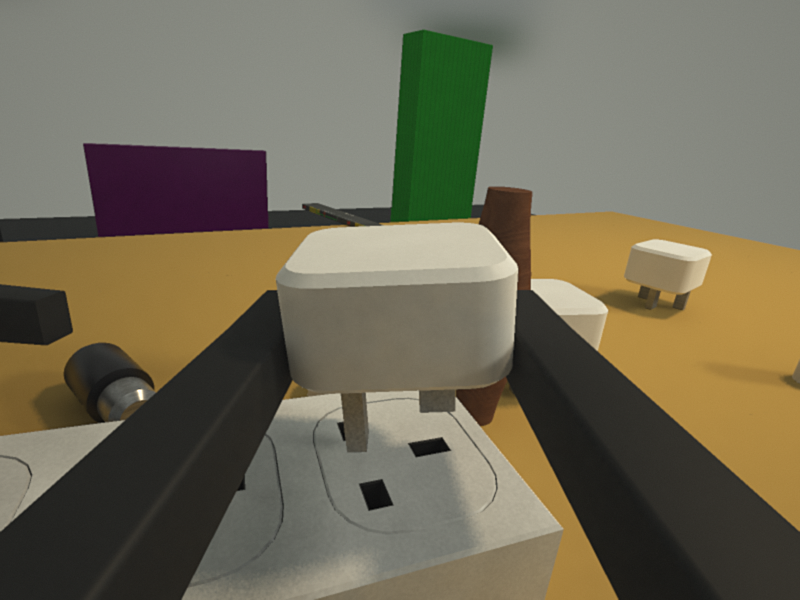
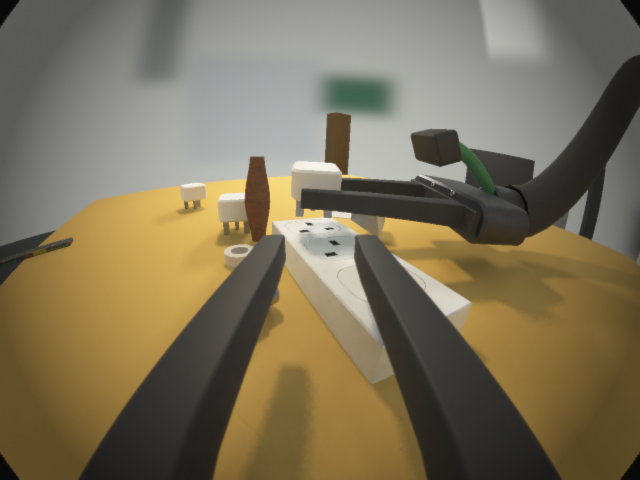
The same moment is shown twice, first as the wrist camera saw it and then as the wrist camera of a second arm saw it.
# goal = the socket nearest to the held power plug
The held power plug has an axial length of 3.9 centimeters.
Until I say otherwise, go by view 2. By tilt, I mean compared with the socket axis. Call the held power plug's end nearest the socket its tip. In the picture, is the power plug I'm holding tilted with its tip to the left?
Yes
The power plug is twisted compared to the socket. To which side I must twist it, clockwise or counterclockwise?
Counterclockwise
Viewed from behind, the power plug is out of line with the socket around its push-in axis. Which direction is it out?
Clockwise
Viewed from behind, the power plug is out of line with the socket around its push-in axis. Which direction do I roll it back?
Counterclockwise
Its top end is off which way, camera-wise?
Toward the camera.
